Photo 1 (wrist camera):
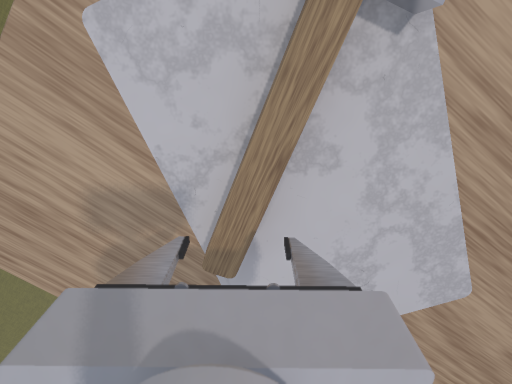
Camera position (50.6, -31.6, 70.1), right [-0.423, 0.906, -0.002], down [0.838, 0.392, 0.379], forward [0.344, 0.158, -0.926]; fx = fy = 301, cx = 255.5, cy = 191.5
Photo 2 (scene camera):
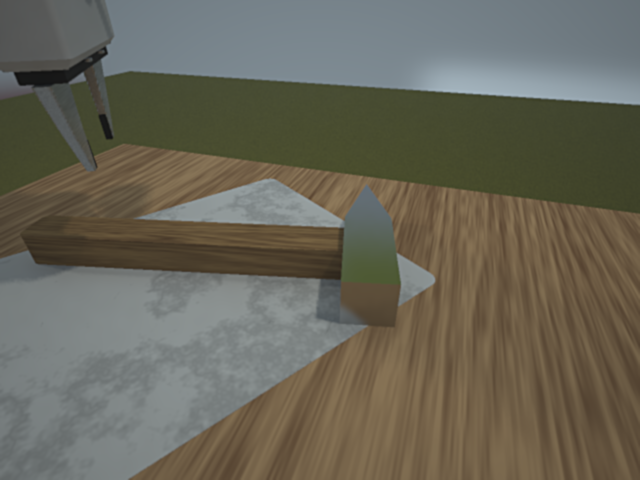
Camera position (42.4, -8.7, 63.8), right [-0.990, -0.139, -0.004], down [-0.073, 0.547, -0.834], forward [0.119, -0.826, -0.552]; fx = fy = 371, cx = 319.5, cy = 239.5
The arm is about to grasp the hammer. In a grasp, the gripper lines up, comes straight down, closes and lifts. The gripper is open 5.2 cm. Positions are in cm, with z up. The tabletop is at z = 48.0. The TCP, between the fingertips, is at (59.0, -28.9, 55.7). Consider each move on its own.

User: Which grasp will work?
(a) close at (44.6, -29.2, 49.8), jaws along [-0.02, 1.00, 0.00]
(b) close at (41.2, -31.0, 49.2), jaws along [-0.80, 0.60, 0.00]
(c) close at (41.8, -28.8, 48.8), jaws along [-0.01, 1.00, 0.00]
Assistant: (a)
